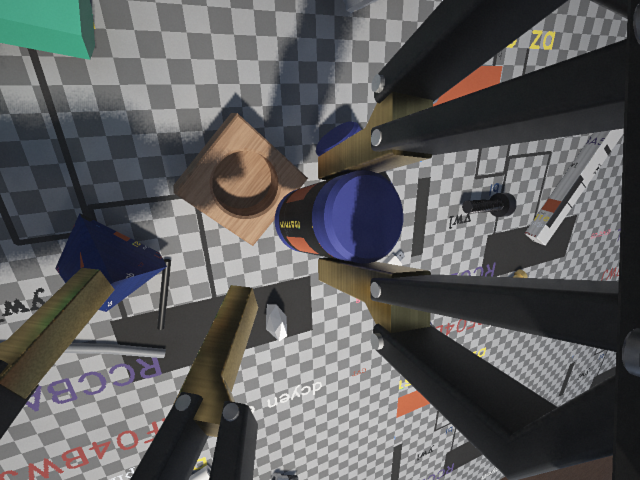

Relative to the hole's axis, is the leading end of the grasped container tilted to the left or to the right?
left
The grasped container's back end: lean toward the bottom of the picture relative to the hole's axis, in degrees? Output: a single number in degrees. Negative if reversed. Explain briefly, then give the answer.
Leading end at (303, 220)
50 mm back along its center line: (352, 217)
If it were straight, that would be at (347, 258)
The difference has a component of 37.5 px toward the top of the picture
At about 2.39 px/mm, that's 37.5 / 2.39 = 15.7 mm
Its back end leans asin(15.7 / 50) = 18° that way, so its leading end points toward the bottom of the picture
=> -18
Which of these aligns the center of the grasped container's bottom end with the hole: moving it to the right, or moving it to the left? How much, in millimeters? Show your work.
Leading end at (303, 220), hole at (247, 185)
Gap along the axis ≈ 41.3 mm
Pushed straight in, it lands at (281, 201)
Its miss has a component of 33.4 px to the right
Scale that way ≈ 1.6 px/mm
Offset = 33.4 / 1.6 = 20.9 mm
=> left, 20.9 mm
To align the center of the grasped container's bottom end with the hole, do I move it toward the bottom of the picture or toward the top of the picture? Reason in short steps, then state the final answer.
Leading end at (303, 220), hole at (247, 185)
Gap along the axis ≈ 41.3 mm
Pushed straight in, it lands at (281, 201)
Its miss has a component of 19.5 px toward the bottom of the picture
Scale that way ≈ 1.59 px/mm
Offset = 19.5 / 1.59 = 12.3 mm
=> up
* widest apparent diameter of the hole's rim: 66 px
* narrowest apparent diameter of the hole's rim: 65 px
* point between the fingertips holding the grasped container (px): (333, 219)
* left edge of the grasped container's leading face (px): (277, 224)
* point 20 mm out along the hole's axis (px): (254, 192)
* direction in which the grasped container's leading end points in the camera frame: [-0.42, -0.03, 0.91]
